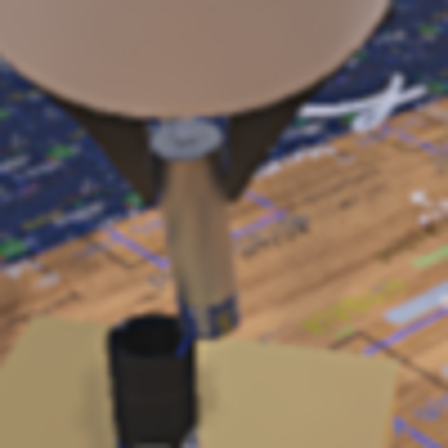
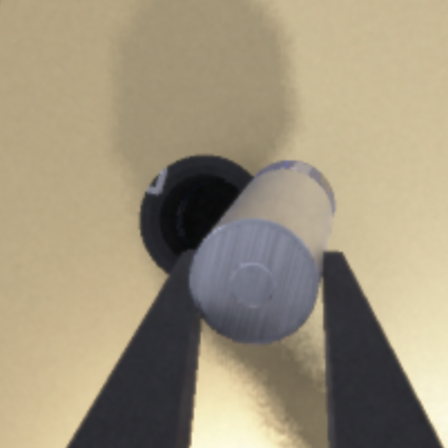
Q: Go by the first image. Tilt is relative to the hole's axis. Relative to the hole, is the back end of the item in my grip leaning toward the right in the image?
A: No

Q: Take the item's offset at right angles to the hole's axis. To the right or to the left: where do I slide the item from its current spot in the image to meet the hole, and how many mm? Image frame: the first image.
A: To the left, 18 mm

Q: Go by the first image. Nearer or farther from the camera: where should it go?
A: nearer

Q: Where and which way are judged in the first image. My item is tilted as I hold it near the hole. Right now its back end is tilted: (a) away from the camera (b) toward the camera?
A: b

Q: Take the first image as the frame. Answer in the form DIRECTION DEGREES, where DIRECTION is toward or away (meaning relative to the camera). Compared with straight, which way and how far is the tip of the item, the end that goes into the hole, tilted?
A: away 10

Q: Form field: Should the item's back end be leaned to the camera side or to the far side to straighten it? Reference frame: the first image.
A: The back end should be leaned 10° to the far side.
